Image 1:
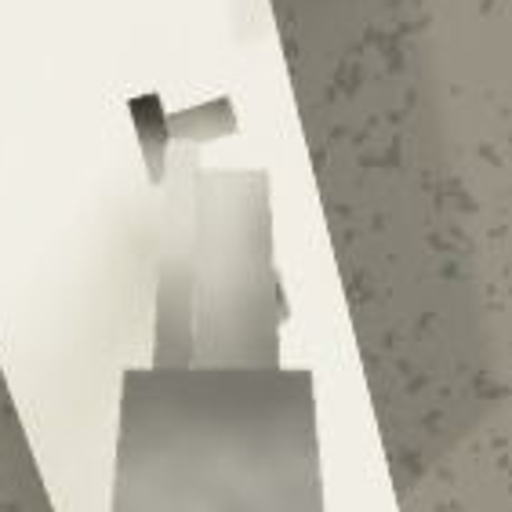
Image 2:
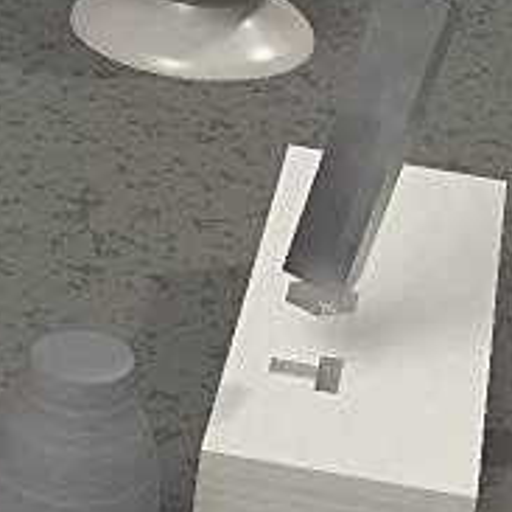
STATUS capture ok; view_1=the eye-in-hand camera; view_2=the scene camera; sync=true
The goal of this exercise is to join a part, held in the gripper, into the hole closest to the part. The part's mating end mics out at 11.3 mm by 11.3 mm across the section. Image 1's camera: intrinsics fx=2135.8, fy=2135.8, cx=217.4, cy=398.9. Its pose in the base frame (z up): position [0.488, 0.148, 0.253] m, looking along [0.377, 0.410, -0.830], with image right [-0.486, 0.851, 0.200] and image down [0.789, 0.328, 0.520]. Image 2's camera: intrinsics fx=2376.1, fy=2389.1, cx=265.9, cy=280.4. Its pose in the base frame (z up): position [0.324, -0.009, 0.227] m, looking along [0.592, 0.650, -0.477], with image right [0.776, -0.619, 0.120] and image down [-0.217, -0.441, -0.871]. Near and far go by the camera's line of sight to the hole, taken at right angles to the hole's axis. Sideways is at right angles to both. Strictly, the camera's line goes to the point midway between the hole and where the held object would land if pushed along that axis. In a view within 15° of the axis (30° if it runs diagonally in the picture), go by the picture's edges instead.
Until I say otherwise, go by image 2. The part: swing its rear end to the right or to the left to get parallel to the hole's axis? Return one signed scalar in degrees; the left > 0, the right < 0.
10
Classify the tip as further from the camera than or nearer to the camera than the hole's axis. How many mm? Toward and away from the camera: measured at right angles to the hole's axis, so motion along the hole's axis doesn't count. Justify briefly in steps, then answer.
Image 2: tip at [316, 280], hole at [305, 369]
Image 1: tip at [217, 185], hole at [187, 129]
Let g be the gap along the axis, d the offset away from image 2's camera, and s the offset to the right in image 2
s ≈ -0.4 mm
In image 2 it looks 14.5 mm out along the axis: 0.86 g + 0.51 d = 14.5
In image 1 it looks 7.0 mm out along the axis: 0.45 g + 0.89 d - 0.08 s = 7.0
Solving: g = 17.4 mm, d = -1.0 mm
So: Nearer, 1.0 mm
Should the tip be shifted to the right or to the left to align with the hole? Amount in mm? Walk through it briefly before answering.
Tip at [316, 280], hole at [305, 369]
Gap along the axis ≈ 17.3 mm
Pushed straight in, it lands at [302, 371]
Its miss has a component of 2.4 px to the left
Scale that way ≈ 6.02 px/mm
Offset = 2.4 / 6.02 = 0.4 mm
So: Right, 0.4 mm
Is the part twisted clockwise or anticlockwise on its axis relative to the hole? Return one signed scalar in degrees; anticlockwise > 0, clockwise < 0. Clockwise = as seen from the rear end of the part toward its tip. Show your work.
Across its tip, its midline runs from [288, 266] to [344, 294]
Matched to the hole, that would run from [286, 270] to [346, 290]
So it's rolled about 15° clockwise
So: -15
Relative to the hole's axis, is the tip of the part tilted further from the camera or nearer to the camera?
Further
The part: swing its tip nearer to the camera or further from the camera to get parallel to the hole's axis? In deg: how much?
Nearer, 8°
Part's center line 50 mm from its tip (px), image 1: [217, 388]
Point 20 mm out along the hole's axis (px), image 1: [221, 204]
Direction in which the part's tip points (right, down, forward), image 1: [0.00, -0.45, 0.89]
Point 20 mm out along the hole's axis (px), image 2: [321, 263]
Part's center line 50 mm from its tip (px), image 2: [410, 26]
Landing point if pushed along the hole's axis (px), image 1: [188, 121]
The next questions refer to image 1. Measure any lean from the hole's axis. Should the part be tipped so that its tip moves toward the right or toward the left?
Its tip should move toward the left.
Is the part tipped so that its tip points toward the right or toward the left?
Its tip points toward the right.
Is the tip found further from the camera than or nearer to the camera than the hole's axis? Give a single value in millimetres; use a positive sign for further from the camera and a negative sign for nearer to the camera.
-0.9
